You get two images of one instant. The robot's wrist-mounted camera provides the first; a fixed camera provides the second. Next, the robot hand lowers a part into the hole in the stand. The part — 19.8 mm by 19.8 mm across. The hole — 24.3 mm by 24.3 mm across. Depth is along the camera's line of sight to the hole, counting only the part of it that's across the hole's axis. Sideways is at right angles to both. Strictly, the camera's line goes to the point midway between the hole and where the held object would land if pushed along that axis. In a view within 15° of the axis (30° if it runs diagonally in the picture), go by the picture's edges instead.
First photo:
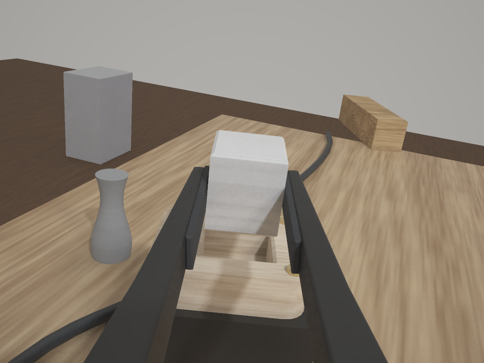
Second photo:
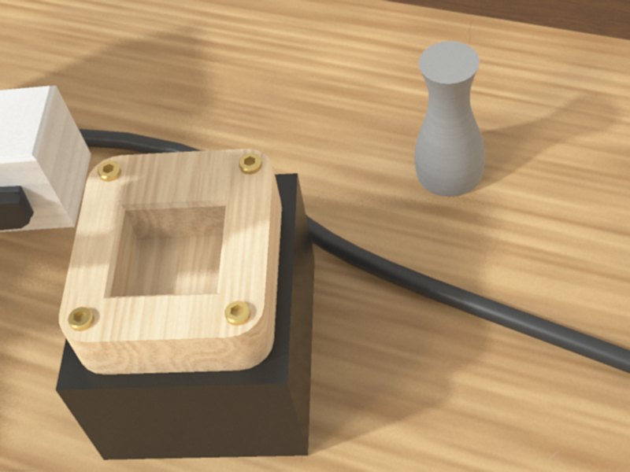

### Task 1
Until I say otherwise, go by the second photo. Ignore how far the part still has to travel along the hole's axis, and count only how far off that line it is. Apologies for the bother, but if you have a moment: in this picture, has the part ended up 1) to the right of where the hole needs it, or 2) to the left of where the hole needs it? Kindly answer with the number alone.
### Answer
2
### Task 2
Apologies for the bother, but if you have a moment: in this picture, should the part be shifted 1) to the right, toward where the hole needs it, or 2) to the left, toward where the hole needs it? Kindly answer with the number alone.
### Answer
1
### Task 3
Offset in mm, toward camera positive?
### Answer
-11 mm
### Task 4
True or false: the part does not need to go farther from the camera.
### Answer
True
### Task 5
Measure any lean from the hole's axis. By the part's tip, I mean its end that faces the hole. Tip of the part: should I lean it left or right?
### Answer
Left.
